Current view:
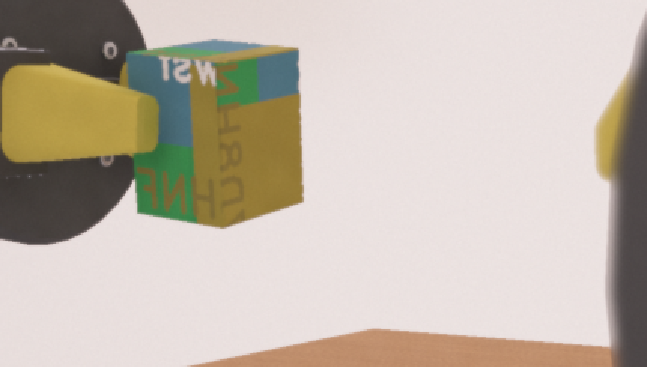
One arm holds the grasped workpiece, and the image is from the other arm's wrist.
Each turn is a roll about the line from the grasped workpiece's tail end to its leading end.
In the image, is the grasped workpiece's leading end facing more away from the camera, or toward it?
Toward
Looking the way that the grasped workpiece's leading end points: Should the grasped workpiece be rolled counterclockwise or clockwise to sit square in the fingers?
Counterclockwise
